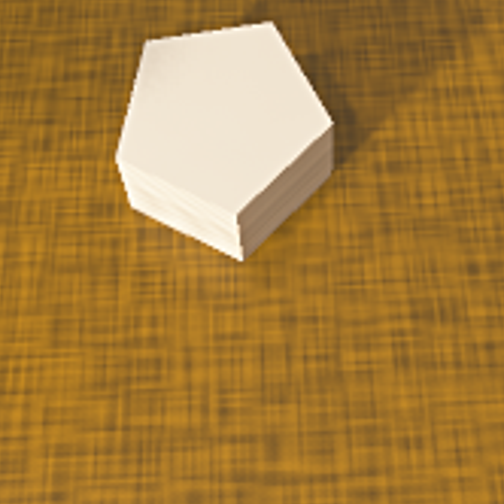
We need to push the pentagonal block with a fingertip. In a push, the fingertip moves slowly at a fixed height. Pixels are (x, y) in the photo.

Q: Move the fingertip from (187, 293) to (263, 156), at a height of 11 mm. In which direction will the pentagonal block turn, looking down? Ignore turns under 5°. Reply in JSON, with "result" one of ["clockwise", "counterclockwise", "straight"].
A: {"result": "counterclockwise"}
